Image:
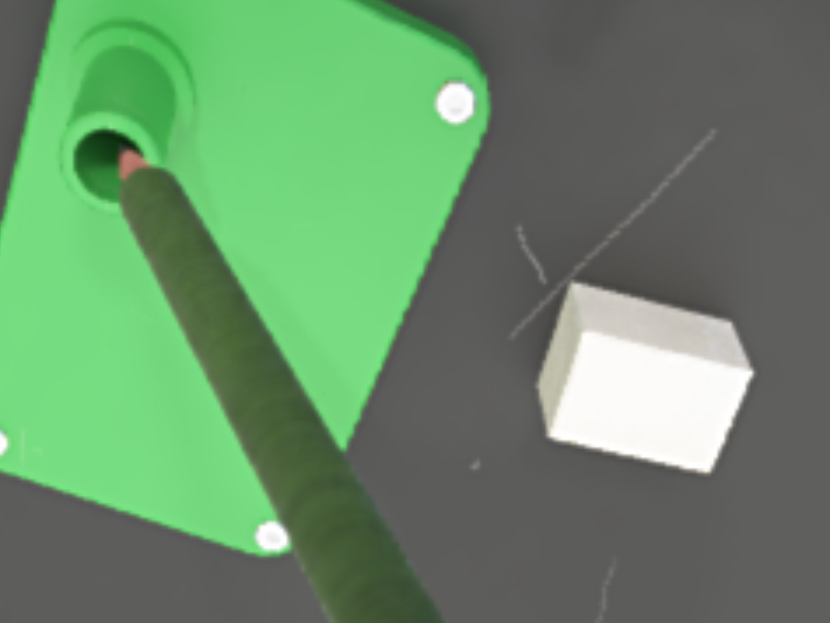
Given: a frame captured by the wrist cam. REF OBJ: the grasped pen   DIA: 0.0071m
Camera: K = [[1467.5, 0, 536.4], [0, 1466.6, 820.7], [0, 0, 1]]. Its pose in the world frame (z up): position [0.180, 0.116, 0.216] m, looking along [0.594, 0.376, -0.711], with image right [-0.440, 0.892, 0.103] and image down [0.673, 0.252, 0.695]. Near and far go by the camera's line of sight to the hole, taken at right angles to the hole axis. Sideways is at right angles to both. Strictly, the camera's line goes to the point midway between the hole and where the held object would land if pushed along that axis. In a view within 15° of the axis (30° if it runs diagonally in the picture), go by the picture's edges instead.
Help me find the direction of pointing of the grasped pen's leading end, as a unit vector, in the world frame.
[0.13, -0.24, -0.96]
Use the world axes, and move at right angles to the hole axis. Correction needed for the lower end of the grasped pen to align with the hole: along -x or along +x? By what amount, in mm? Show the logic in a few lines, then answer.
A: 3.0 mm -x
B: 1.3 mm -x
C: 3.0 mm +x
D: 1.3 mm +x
Move right ≈ -0.8 mm, along [-0.02, 1.00, 0.00]
Move to the far side ≈ 3.0 mm, along [1.00, 0.02, 0.00]
x: -0.8 × -0.02 + 3.0 × 1.0 = 3.0 mm
Answer: C
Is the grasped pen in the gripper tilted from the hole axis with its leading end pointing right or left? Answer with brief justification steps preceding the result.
Leading end at [123, 148]
50 mm back along its center line: [222, 326]
If it were straight, that would be at [70, 350]
The difference has a component of 140.0 px right
At about 11.52 px/mm, that's 140.0 / 11.52 = 12.2 mm
Its back end leans asin(12.2 / 50) = 14° that way, so its leading end points left
Answer: Left
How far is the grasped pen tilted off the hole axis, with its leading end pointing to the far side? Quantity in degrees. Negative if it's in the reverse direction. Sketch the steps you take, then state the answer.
Leading end at [123, 148]
50 mm back along its center line: [222, 326]
If it were straight, that would be at [70, 350]
The difference has a component of 64.5 px to the near side
At about 9.93 px/mm, that's 64.5 / 9.93 = 6.5 mm
Its back end leans asin(6.5 / 50) = 7° that way, so its leading end points to the far side
Answer: 7
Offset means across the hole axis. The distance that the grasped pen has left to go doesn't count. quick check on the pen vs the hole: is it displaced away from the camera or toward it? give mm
toward the camera, 3.0 mm
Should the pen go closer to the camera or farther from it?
Farther
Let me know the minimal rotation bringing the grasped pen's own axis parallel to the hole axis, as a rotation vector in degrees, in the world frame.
[14, 8, 0]
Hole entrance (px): [110, 166]
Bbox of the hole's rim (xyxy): [73, 128, 147, 202]
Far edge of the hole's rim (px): [101, 200]
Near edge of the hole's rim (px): [119, 131]
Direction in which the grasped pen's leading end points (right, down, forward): [-0.37, -0.64, 0.67]
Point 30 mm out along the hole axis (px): [80, 276]
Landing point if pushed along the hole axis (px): [124, 145]
